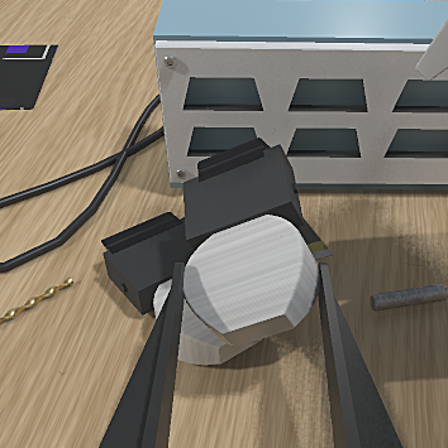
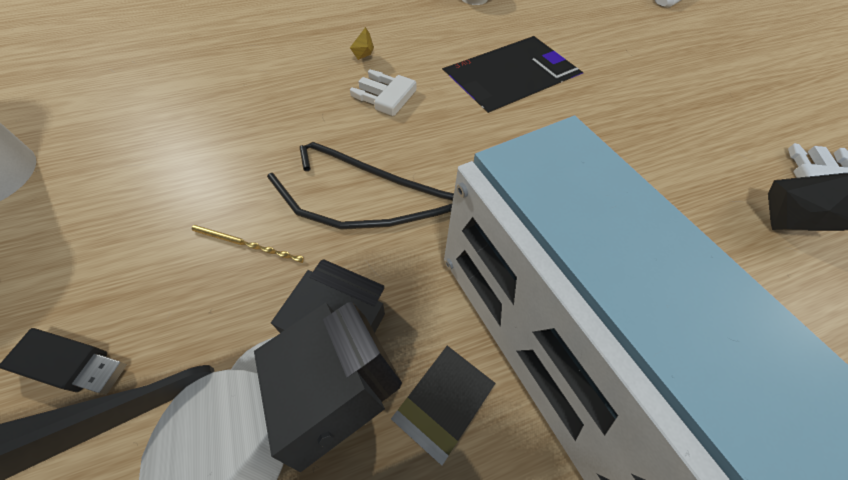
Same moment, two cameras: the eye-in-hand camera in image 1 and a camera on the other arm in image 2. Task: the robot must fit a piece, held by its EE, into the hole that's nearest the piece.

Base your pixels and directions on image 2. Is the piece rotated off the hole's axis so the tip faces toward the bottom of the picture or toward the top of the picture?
Up
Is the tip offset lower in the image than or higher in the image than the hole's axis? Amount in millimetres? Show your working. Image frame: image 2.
Tip at (373, 336), hole at (489, 256)
Gap along the axis ≈ 45.4 mm
Pushed straight in, it lands at (498, 274)
Its miss has a component of 20.0 px toward the bottom of the picture
Scale that way ≈ 3.02 px/mm
Offset = 20.0 / 3.02 = 6.6 mm
=> 6.6 mm lower
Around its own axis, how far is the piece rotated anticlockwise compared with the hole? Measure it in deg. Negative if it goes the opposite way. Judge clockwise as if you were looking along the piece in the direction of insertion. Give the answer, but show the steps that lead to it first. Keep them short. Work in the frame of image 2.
Across its tip, its midline runs from (357, 307) to (393, 371)
Matched to the hole, that would run from (350, 298) to (399, 378)
So it's rolled about 24° anticlockwise
=> 24
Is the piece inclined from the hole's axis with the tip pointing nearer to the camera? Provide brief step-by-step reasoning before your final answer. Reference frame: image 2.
If it were straight, the piece would be seen about 87° from end-on
It's seen about 95° from end-on
Its back end leans 95 - 87 = 8° further from the camera, so its tip points nearer to the camera
=> Yes
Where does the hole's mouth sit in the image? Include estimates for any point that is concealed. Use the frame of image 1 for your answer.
(222, 94)
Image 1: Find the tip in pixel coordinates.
(236, 161)
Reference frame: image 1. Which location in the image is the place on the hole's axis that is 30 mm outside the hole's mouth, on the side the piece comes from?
(219, 132)
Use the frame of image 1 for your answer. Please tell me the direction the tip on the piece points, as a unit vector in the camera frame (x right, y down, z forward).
[-0.12, -0.82, 0.56]
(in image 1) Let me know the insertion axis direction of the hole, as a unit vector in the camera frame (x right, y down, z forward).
[-0.02, -0.71, 0.70]
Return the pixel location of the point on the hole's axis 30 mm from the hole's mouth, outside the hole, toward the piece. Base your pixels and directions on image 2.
(410, 294)
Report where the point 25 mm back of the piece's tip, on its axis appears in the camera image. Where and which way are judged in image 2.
(301, 387)
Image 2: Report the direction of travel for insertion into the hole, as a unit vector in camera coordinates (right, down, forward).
[0.88, -0.39, 0.27]
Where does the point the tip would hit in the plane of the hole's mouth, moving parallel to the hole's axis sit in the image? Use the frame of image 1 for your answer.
(238, 100)
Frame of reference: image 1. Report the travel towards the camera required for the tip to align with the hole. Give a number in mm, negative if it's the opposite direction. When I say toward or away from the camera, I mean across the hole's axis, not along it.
1.9
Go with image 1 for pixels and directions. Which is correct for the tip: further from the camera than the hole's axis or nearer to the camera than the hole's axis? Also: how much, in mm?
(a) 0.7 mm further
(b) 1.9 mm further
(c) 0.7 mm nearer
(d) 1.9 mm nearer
b
